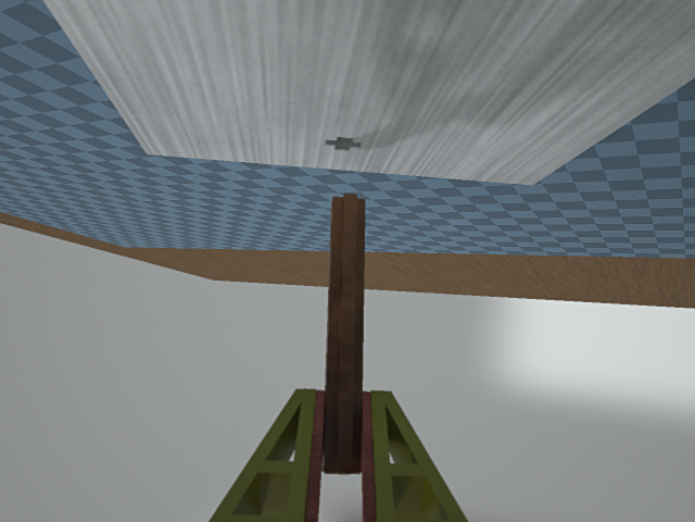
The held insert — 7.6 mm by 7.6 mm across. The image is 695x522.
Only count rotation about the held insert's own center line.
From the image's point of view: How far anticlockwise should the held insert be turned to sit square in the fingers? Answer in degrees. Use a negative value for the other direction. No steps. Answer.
8

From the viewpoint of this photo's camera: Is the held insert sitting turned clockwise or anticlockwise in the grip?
Clockwise

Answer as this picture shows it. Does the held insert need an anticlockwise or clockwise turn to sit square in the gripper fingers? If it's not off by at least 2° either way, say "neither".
Anticlockwise

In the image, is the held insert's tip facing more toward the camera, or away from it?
Away
